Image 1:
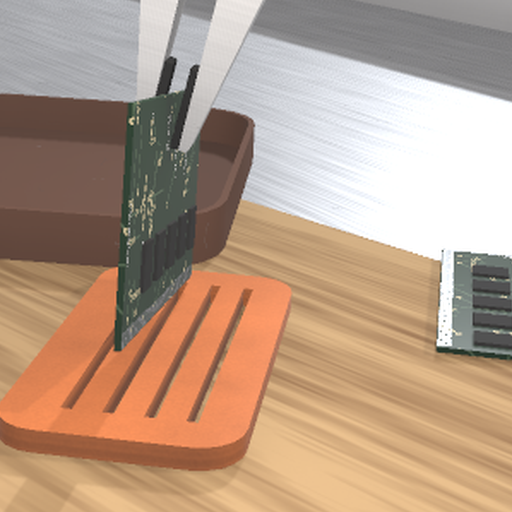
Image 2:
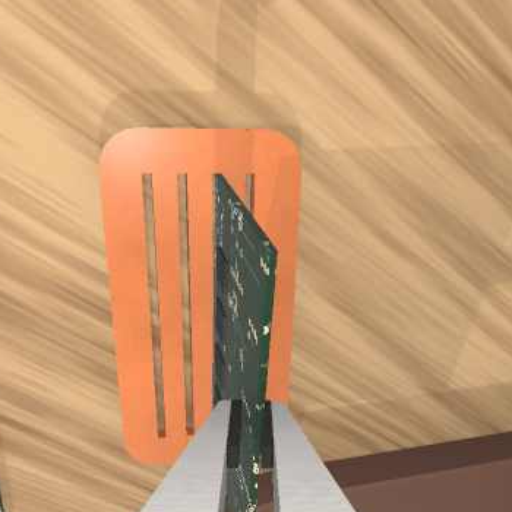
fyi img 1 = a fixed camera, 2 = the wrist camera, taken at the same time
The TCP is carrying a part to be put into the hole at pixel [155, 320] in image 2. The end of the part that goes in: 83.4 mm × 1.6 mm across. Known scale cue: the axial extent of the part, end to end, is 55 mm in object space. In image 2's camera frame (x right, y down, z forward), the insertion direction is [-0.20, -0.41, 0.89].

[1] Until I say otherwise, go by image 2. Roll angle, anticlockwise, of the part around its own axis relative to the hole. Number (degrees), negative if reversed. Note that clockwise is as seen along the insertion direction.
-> 0
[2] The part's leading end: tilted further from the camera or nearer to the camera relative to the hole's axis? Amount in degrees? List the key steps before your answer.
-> If it were straight, the part would be seen about 21° from end-on
It's seen about 29° from end-on
Its rear end leans 29 - 21 = 8° further from the camera, so its leading end points nearer to the camera
=> 8° nearer
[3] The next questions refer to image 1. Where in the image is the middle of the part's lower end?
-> (157, 309)
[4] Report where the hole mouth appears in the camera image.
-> (224, 346)
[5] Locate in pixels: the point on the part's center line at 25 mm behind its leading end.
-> (163, 212)
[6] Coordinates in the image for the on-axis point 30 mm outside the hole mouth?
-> (229, 235)
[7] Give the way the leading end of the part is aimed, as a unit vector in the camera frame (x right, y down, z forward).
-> [-0.07, 0.99, 0.08]
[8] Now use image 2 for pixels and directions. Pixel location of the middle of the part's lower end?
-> (215, 320)
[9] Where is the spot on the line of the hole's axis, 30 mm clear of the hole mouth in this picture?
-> (161, 359)
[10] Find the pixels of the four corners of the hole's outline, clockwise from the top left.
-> (141, 176), (151, 176), (165, 435), (157, 436)
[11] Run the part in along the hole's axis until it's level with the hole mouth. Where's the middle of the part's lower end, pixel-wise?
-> (211, 310)
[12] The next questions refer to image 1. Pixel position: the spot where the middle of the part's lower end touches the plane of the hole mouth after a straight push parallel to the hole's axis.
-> (156, 343)
